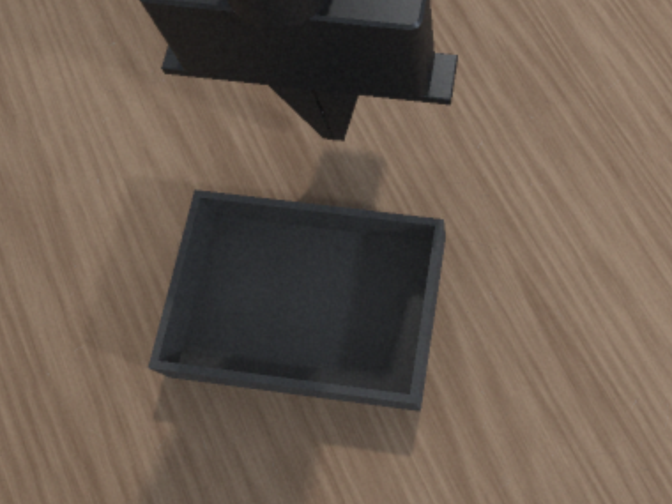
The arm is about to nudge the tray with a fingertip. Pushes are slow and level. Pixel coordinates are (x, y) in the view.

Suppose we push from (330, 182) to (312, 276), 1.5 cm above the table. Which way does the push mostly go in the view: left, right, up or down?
down

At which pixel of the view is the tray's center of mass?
(307, 301)

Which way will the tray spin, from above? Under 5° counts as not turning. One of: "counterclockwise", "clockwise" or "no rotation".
no rotation
